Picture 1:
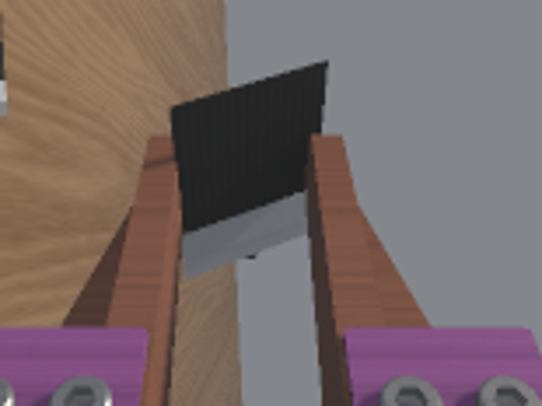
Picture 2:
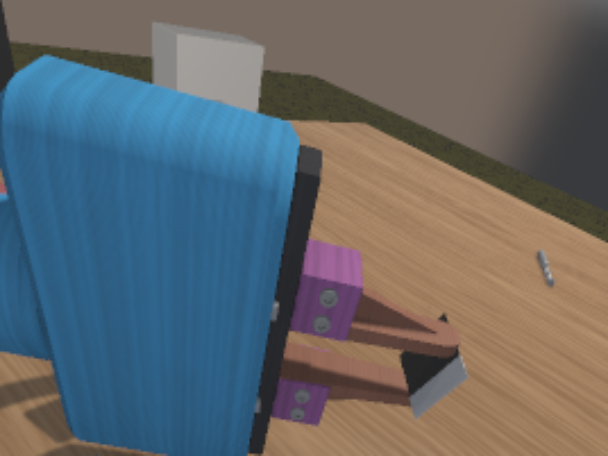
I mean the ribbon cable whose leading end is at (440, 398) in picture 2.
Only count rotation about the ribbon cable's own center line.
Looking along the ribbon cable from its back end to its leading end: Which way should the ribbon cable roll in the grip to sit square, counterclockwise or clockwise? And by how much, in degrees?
Clockwise, 25°

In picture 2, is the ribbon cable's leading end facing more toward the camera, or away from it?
Toward

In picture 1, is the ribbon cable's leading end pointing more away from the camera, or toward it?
Away
